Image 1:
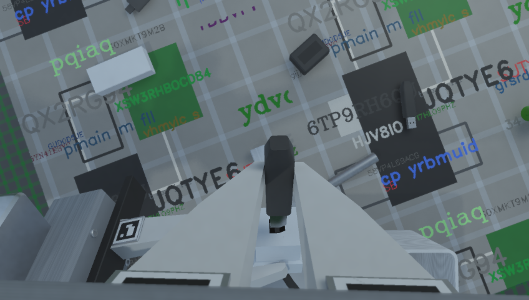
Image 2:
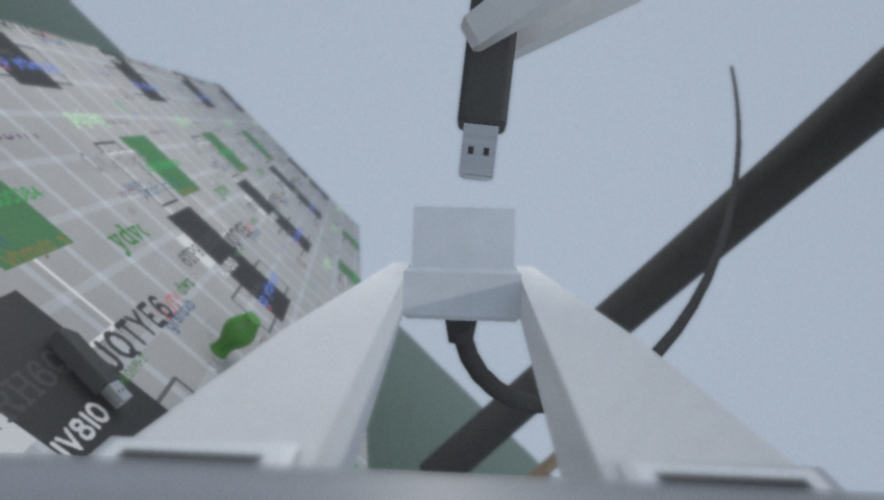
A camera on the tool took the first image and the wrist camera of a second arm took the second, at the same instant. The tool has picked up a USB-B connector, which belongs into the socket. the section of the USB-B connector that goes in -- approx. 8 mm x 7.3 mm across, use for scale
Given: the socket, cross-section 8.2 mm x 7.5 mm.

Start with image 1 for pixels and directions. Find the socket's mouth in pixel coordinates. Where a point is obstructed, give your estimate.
[277, 225]
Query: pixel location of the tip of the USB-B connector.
[277, 219]
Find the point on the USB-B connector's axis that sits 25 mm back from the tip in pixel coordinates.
[278, 187]
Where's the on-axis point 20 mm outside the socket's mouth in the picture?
[278, 199]
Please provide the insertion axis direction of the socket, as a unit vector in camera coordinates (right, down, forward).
[0.00, 0.74, 0.67]
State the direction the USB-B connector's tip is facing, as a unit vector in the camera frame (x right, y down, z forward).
[0.02, 0.68, 0.73]
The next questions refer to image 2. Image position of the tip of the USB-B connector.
[475, 178]
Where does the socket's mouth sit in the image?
[464, 213]
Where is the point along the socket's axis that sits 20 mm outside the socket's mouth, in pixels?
[466, 128]
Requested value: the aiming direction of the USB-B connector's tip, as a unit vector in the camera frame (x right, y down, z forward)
[-0.11, 0.99, -0.02]
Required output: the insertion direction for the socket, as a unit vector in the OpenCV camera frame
[-0.03, 1.00, -0.05]
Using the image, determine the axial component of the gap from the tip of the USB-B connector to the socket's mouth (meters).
0.0082
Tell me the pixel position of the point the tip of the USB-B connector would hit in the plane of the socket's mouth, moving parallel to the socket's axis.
[474, 213]
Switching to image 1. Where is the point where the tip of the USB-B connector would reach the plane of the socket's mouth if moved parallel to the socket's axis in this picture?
[277, 230]
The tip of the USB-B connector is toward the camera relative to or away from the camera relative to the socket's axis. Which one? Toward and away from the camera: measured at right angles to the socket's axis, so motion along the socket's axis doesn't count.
toward
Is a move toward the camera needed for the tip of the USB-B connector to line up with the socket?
no
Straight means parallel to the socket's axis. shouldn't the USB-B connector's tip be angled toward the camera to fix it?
yes
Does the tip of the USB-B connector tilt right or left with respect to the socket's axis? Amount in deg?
1° right
